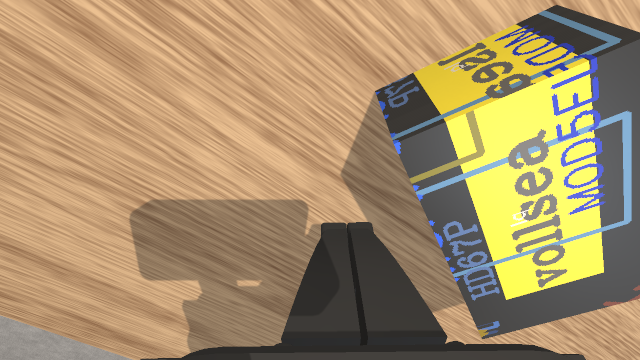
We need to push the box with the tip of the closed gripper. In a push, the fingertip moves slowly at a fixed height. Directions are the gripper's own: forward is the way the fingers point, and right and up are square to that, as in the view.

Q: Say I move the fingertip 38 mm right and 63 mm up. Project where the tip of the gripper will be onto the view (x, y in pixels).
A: (509, 50)

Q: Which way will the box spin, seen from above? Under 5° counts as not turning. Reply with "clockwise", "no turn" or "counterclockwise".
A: clockwise

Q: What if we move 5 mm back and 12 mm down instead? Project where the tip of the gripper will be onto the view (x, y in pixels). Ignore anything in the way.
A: (345, 267)

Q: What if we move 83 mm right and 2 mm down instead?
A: (578, 236)
